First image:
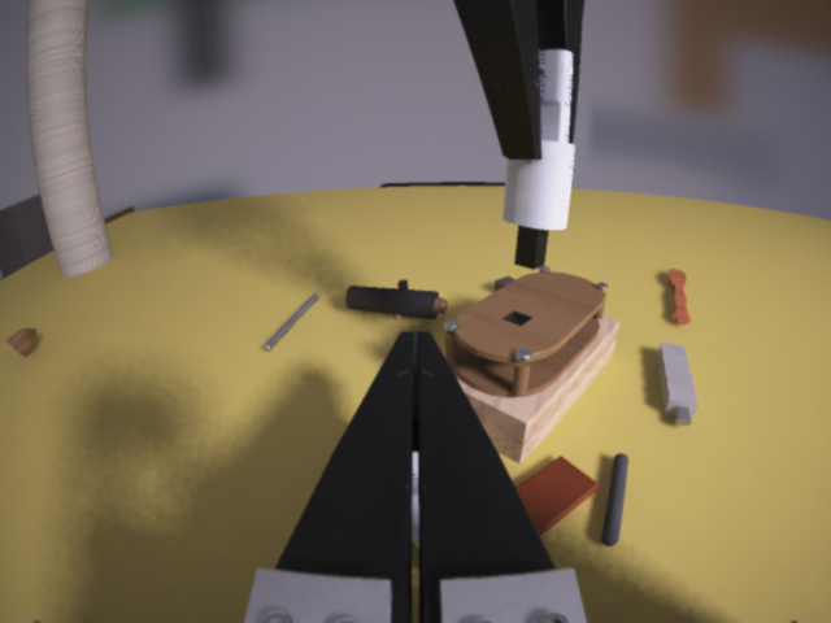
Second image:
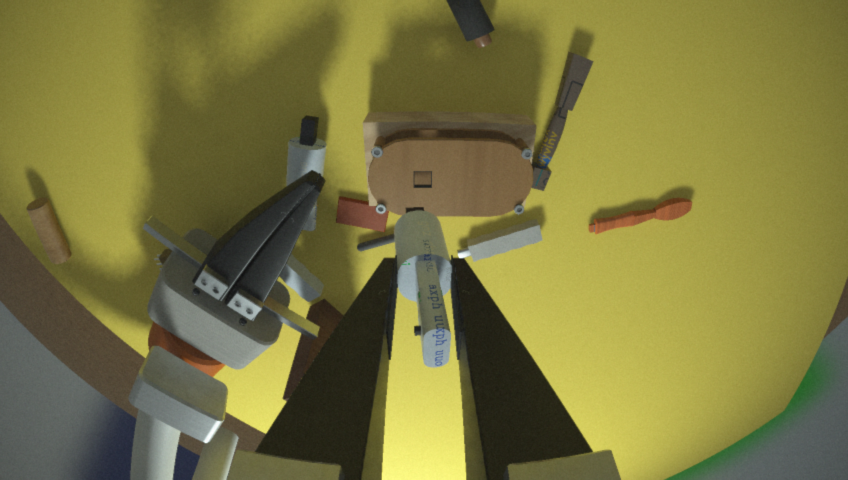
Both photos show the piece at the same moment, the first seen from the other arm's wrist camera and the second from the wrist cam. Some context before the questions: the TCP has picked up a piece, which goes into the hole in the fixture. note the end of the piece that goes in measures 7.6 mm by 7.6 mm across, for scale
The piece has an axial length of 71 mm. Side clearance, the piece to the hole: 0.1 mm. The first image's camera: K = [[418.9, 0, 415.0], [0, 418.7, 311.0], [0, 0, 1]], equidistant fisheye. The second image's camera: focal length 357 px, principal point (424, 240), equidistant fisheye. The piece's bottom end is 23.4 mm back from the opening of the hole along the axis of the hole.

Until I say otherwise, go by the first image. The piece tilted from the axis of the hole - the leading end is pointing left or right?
Left
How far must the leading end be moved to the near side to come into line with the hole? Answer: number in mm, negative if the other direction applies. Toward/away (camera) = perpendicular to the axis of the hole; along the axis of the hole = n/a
-5.6
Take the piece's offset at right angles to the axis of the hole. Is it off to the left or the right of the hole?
right
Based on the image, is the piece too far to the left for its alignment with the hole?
No
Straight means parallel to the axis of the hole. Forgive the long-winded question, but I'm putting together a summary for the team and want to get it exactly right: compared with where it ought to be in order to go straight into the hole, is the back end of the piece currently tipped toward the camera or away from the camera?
Away
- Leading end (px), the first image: (529, 265)
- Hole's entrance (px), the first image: (517, 318)
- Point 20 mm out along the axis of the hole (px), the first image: (520, 268)
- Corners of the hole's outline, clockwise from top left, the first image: (502, 318), (514, 311), (531, 317), (520, 325)
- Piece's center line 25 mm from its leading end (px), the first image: (537, 191)
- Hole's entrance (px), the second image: (422, 179)
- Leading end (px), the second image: (414, 214)
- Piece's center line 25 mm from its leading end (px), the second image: (420, 249)
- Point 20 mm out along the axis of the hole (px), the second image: (422, 199)
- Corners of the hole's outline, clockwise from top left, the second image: (414, 172), (431, 172), (431, 186), (414, 186)
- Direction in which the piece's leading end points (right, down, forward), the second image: [-0.11, -0.58, 0.81]
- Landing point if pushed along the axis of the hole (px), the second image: (415, 189)
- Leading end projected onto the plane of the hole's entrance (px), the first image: (524, 326)
